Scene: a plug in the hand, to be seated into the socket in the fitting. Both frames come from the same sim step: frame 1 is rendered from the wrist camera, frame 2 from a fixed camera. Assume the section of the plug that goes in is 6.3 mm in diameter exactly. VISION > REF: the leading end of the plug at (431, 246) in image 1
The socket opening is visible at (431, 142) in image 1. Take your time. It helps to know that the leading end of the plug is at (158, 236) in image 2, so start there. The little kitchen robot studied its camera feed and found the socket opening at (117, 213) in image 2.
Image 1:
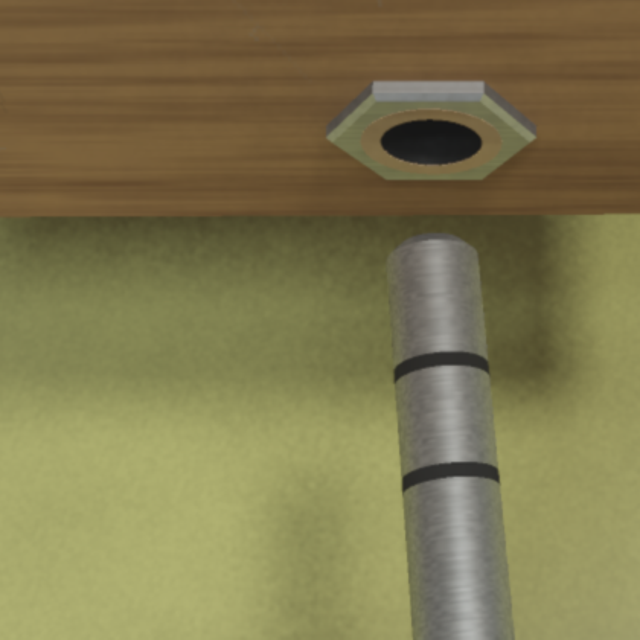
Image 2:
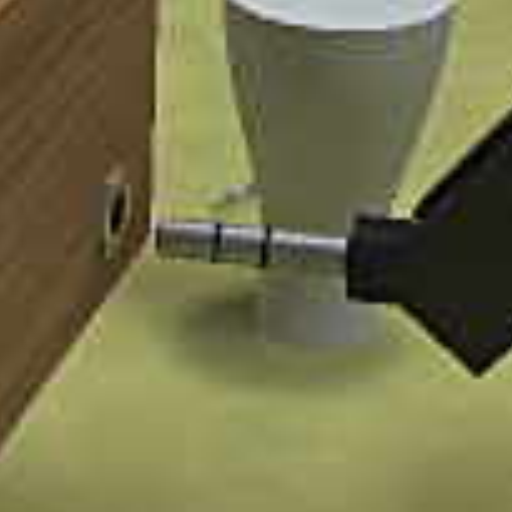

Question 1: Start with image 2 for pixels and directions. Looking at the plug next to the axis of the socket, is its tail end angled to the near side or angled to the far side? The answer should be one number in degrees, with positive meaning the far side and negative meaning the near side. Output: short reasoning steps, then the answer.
If it were straight, the plug would be seen about 76° from end-on
It's seen about 80° from end-on
Its tail end leans 80 - 76 = 4° to the far side, so its leading end points to the near side
So: 4
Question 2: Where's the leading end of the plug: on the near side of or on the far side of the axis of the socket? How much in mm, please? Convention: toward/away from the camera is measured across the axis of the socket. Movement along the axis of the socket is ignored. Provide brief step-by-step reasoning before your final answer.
Image 2: leading end at (158, 236), socket at (117, 213)
Image 1: leading end at (431, 246), socket at (431, 142)
Let g be the gap along the axis, d the offset away from image 2's camera, and s the offset downward in image 2
s ≈ 2.5 mm
In image 2 it looks 6.8 mm out along the axis: 0.96 g + 0.26 d = 6.8
In image 1 it looks 0.1 mm across the axis (right is positive): 0.91 d - 0.41 s = 0.1
Solving: g = 6.7 mm, d = 1.2 mm
So: Far side, 1.2 mm
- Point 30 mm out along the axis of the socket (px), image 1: (425, 573)
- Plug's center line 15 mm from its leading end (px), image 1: (448, 454)
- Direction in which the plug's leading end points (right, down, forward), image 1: [-0.12, -0.90, 0.43]
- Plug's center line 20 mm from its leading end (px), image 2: (287, 250)
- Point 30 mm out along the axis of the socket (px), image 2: (307, 242)
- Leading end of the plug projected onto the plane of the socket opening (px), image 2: (116, 229)
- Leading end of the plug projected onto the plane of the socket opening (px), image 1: (432, 160)
